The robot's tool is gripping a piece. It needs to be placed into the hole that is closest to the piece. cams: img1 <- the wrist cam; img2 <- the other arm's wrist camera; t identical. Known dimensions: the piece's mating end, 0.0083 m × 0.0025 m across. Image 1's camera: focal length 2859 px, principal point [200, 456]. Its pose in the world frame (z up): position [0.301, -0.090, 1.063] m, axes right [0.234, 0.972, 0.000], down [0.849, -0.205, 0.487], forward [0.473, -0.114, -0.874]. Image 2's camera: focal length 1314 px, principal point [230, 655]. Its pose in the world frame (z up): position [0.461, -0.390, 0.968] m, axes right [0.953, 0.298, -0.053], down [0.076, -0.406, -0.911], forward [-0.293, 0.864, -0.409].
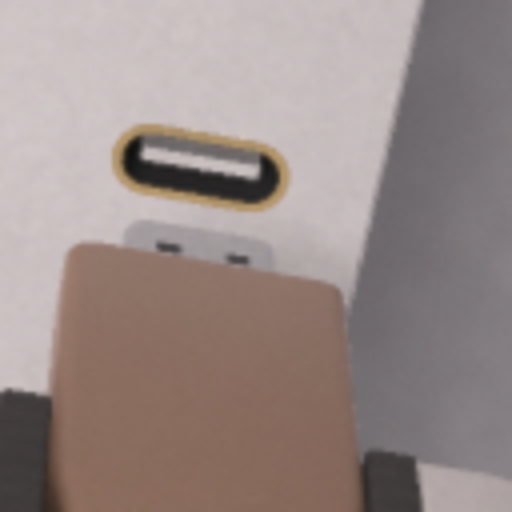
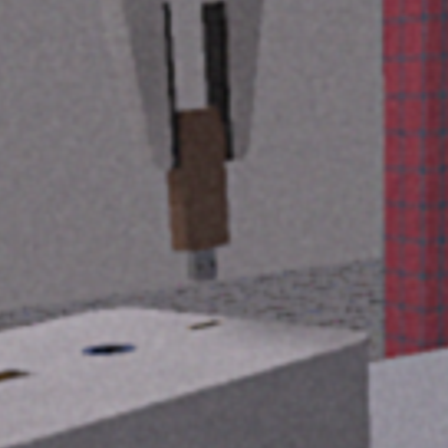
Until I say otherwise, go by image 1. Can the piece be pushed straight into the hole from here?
Yes. It's lined up and straight, so slide it straight in.
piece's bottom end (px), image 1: [199, 248]
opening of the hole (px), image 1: [200, 168]
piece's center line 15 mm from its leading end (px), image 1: [198, 378]
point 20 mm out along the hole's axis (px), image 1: [200, 327]
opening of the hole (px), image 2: [204, 325]
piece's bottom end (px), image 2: [203, 280]
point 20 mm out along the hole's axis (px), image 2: [199, 233]
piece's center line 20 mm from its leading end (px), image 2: [197, 185]
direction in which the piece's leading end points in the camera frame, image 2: [0.05, 0.91, 0.41]
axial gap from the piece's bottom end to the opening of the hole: 9.9 mm
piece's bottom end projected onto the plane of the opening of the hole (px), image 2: [206, 325]
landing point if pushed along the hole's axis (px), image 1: [199, 174]

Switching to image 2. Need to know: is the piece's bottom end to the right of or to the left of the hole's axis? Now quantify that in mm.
0.2 mm right

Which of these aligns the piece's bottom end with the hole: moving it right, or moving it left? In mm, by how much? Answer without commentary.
0.2 mm left
